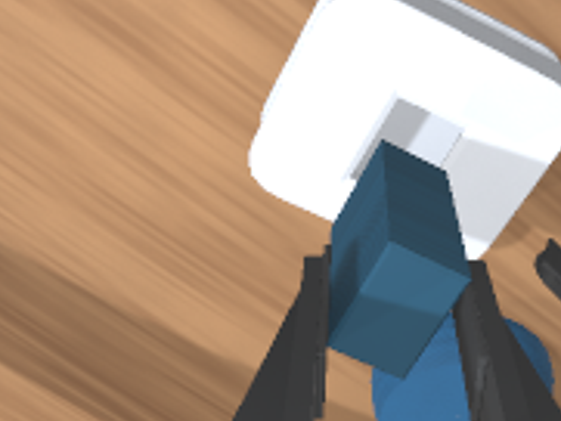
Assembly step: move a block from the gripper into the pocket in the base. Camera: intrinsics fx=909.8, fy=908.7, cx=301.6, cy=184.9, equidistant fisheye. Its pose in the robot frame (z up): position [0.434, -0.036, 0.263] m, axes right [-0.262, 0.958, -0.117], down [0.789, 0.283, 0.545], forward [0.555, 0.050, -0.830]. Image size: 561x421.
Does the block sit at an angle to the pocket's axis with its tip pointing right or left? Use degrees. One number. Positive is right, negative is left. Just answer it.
-4

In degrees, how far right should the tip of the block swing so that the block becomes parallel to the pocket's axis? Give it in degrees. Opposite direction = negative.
4

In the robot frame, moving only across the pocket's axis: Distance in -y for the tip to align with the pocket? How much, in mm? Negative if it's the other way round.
-4

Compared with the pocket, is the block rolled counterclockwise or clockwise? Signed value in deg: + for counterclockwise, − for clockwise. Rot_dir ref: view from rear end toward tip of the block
-1

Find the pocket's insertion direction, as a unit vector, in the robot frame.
[0.00, 0.00, -1.00]

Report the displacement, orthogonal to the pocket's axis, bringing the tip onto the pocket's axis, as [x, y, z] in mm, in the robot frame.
[0.4, 4.1, 0.0]

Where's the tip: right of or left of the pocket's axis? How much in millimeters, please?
Left, 4 mm

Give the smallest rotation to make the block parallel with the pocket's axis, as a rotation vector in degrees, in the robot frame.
[1, 10, 0]

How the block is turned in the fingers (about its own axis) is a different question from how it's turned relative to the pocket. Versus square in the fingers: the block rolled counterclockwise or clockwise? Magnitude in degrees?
Clockwise, 26 deg

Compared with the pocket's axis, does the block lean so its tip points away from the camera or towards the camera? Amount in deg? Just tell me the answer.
Away, 9 deg

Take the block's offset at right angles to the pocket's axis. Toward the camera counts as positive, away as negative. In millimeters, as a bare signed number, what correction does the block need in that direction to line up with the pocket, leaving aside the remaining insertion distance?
-2

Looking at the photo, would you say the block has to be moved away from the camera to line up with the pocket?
Yes
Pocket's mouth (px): [406, 155]
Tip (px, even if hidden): [388, 197]
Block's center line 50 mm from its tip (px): [396, 311]
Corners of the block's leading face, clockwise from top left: [383, 142], [441, 171], [392, 250], [335, 224]
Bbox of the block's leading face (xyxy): [335, 142, 441, 250]
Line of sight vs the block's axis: 25 deg
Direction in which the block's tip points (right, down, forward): [0.05, -0.40, 0.91]
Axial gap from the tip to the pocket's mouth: 22 mm
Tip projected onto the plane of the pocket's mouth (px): [391, 149]
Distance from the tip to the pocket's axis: 4 mm
